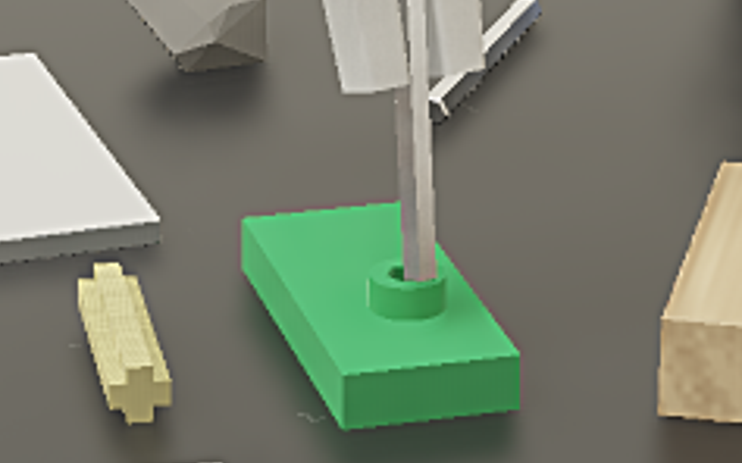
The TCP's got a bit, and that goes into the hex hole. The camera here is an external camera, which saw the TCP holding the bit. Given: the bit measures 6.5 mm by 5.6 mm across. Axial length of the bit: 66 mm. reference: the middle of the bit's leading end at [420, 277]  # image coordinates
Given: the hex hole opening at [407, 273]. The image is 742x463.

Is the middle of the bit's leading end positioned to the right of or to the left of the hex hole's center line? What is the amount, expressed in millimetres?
Right, 2 mm
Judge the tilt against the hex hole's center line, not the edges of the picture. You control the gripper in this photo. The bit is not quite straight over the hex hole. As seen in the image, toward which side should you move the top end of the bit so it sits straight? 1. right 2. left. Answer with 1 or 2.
1
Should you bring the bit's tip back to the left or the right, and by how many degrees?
The left, 3°
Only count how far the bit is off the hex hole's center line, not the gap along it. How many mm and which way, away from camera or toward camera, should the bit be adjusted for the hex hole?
7 mm away from the camera.
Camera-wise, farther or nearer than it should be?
Nearer
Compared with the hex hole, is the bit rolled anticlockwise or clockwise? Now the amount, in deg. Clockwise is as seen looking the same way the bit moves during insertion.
Unclear from this view: somewhere between 16 degrees clockwise and 23 degrees anticlockwise. I'd look again from closer, or from another side.
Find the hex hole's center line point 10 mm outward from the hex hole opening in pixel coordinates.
[407, 219]
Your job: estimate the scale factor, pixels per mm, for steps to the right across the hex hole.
5.8
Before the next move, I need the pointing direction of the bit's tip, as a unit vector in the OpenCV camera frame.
[0.05, 0.93, 0.36]
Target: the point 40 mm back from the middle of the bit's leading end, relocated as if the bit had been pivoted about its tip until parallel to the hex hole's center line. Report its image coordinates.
[422, 56]
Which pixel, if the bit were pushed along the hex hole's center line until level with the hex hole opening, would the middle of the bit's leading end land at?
[420, 289]
